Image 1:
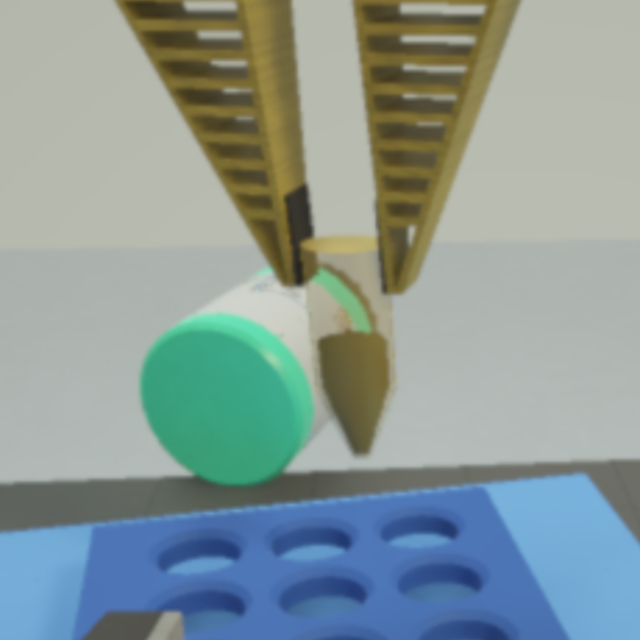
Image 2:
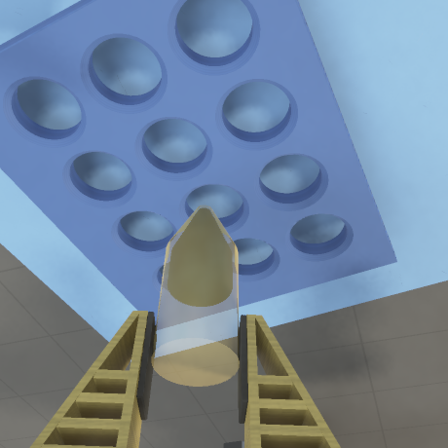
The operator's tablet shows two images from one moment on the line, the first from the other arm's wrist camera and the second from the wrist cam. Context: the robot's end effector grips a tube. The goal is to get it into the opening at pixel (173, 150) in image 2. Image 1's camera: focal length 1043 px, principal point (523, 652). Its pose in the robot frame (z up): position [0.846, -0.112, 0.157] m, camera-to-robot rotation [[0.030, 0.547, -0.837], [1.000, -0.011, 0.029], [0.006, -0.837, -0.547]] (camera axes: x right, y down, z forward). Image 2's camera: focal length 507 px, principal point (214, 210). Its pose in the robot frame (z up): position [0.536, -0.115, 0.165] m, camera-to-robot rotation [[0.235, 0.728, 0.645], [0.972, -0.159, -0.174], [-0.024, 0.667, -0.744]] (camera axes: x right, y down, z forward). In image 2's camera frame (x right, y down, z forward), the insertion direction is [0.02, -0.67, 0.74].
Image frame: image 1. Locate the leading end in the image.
(361, 455)

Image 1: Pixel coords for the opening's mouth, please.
(322, 590)

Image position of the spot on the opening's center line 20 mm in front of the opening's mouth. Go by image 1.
(313, 515)

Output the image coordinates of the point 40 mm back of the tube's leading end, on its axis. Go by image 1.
(347, 272)

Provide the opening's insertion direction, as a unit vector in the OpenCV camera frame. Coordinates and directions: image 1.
[-0.01, 0.84, 0.55]

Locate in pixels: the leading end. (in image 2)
(204, 211)

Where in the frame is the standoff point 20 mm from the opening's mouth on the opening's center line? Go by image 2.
(168, 190)

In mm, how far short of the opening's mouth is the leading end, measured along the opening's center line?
34.0 mm

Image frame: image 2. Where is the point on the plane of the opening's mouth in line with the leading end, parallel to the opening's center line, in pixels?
(208, 139)

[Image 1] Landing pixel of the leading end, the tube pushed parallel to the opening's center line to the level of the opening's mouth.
(372, 586)

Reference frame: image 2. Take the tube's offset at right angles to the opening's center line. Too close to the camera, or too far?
Too close.

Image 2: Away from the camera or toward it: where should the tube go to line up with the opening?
Away from it

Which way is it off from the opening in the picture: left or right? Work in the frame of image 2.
Right

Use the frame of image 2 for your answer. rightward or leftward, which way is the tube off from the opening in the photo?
rightward
